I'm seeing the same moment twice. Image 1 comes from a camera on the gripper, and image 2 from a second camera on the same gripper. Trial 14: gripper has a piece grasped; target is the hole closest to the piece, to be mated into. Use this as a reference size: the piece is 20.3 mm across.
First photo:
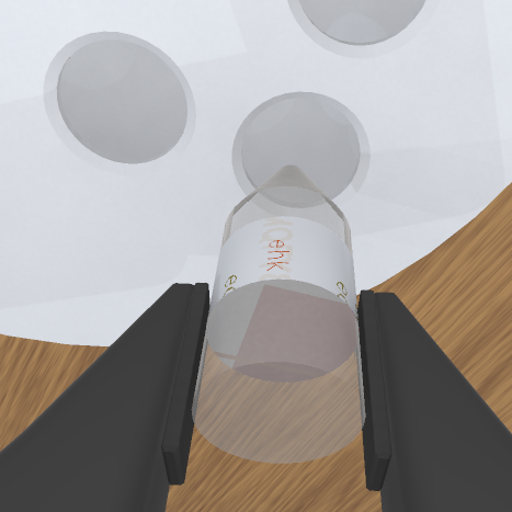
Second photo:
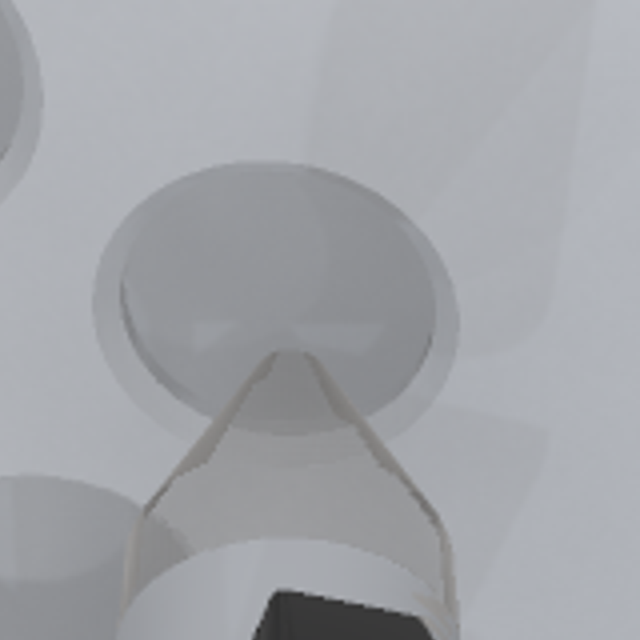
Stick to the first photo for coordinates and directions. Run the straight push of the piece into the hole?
No. Swing the piece's rear end 3.2 degrees to the right and 6.3 degrees nearer to the camera, pivoting on its tip. Move the piece 2 mm to the right and 2 mm nearer to the camera. Then guide it straight in.
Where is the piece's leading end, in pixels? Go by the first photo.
(290, 176)
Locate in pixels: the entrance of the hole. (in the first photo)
(301, 159)
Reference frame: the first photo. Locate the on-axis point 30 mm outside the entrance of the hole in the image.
(309, 249)
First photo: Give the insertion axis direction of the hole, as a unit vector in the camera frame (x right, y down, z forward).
[-0.05, -0.57, 0.82]
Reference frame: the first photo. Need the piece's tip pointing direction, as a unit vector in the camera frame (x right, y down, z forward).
[0.00, -0.66, 0.75]
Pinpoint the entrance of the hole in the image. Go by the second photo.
(274, 323)
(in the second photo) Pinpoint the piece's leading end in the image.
(290, 377)
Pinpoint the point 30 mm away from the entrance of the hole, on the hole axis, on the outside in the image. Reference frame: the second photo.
(216, 619)
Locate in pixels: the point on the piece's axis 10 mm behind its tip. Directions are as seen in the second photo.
(289, 477)
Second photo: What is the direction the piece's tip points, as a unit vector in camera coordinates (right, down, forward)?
[0.01, -0.66, 0.75]
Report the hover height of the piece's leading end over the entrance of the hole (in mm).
3
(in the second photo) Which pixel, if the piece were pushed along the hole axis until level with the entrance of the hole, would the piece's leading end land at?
(294, 354)
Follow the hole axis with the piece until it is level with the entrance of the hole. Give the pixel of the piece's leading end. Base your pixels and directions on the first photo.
(290, 170)
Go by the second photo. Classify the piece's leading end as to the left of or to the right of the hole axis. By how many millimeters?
2 mm right
